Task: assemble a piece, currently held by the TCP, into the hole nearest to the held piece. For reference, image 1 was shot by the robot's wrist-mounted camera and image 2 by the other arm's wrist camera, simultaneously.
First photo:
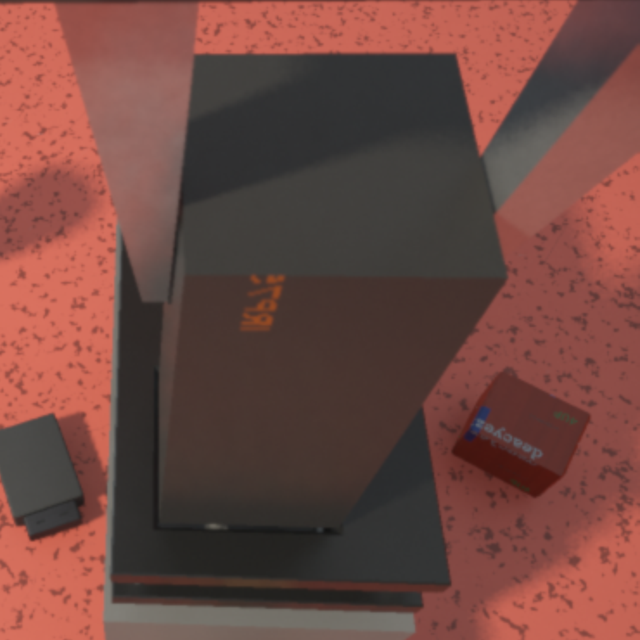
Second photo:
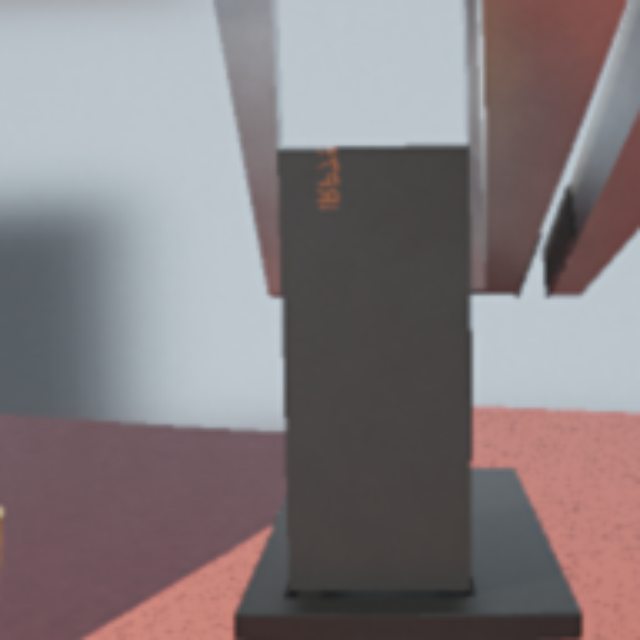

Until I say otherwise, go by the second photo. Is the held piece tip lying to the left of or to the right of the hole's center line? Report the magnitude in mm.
0.0 mm
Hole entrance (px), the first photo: (243, 446)
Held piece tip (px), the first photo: (244, 443)
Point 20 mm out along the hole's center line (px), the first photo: (256, 403)
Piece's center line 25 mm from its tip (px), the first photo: (260, 388)
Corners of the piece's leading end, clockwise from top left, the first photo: (159, 368), (323, 371), (338, 527), (159, 522)
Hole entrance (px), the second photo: (381, 567)
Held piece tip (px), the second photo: (381, 562)
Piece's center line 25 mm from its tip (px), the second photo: (380, 447)
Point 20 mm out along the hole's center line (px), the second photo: (380, 476)
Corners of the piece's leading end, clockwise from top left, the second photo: (305, 538), (460, 538), (470, 589), (288, 590)
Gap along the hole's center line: 1.2 mm
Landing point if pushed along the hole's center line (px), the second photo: (381, 568)
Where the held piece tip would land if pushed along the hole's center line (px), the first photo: (243, 446)
